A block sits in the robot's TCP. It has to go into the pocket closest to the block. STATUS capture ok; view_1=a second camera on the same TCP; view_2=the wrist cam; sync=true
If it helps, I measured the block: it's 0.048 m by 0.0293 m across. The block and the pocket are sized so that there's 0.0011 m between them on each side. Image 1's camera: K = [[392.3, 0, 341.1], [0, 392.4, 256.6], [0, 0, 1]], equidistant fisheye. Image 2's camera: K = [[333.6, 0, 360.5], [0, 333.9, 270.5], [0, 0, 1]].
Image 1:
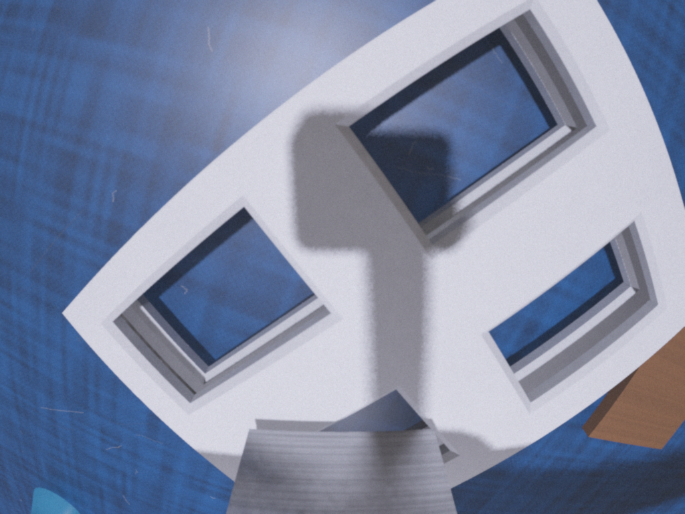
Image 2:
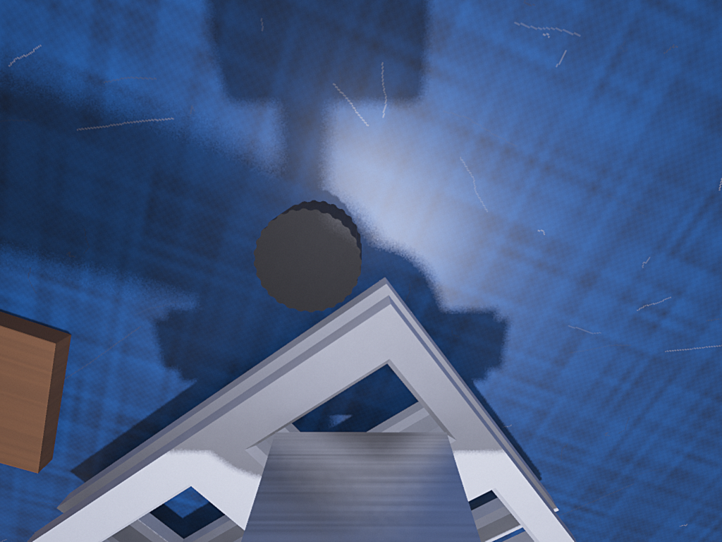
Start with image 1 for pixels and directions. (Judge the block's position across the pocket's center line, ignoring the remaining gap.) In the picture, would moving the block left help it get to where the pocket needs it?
No

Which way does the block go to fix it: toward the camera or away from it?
Away from the camera, 4.7 mm.

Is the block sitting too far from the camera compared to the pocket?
No

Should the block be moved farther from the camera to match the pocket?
Yes

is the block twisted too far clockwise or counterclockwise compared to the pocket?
clockwise
